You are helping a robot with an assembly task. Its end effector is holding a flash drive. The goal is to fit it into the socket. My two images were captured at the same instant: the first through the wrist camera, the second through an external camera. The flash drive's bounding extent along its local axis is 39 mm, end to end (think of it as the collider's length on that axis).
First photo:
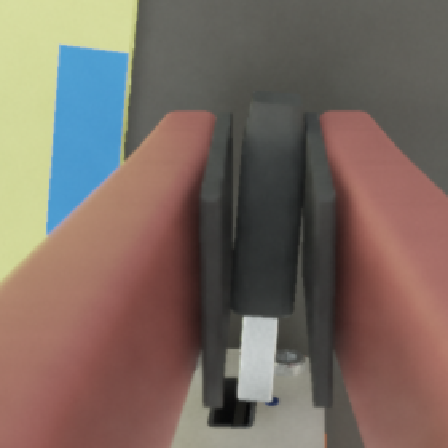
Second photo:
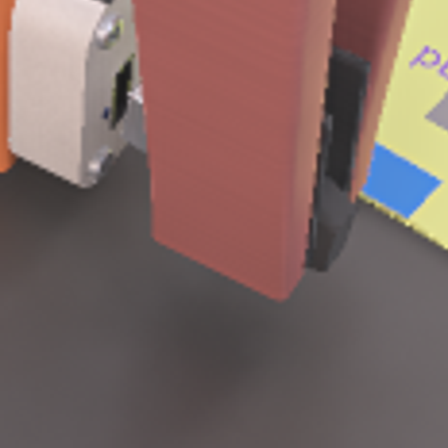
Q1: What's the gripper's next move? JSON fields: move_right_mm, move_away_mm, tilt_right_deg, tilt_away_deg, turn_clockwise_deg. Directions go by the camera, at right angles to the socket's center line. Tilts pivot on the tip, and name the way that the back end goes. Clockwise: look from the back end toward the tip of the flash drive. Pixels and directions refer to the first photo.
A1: {"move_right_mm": -2.8, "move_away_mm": 1.6, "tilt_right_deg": -5, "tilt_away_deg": -6, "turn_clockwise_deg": 3}
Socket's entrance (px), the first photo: (234, 401)
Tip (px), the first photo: (254, 383)
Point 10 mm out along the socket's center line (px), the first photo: (233, 334)
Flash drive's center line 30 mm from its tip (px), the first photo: (272, 165)
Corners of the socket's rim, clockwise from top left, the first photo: (220, 379), (254, 380), (248, 425), (212, 425)
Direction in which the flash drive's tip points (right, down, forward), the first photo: [-0.08, 0.99, 0.11]
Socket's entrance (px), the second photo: (122, 92)
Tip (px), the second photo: (132, 107)
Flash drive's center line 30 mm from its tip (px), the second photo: (291, 209)
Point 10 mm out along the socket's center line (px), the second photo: (177, 118)
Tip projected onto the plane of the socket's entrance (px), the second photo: (112, 97)
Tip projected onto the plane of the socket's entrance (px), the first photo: (254, 407)
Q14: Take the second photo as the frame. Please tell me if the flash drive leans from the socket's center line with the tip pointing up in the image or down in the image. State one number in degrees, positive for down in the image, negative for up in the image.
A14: -7
